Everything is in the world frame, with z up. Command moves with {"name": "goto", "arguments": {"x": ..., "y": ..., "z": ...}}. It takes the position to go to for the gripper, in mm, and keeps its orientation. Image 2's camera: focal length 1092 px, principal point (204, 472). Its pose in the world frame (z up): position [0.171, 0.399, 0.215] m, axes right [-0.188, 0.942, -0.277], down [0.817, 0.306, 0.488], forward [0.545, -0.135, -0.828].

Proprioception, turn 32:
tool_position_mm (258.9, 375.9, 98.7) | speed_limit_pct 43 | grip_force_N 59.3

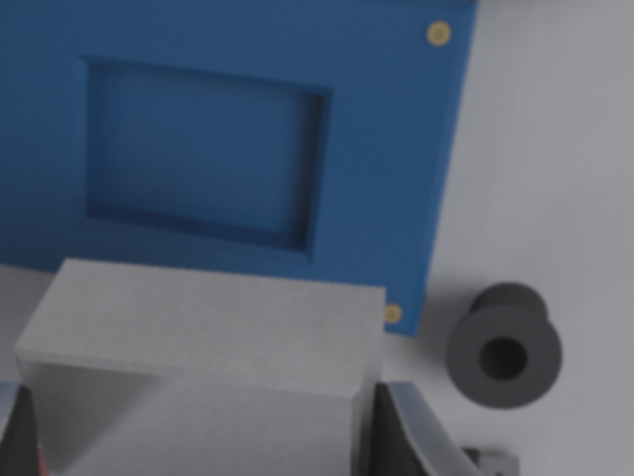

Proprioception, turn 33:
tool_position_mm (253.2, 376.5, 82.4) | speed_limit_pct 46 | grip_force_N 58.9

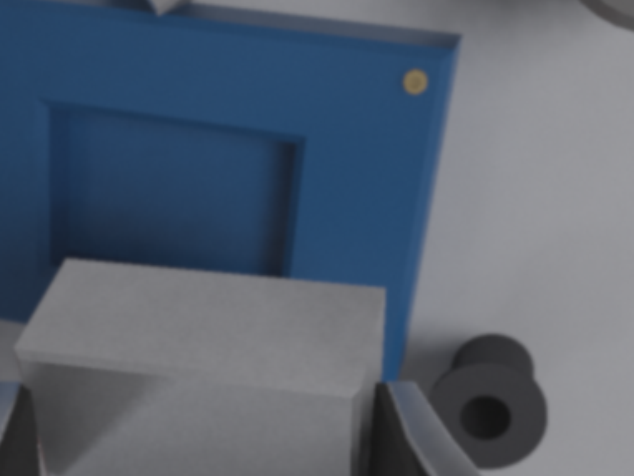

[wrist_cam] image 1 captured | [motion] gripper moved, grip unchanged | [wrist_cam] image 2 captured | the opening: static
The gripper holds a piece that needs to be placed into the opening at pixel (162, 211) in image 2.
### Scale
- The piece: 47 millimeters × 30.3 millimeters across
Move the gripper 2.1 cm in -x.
{"name": "goto", "arguments": {"x": 232.2, "y": 376.5, "z": 82.4}}
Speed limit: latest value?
46%
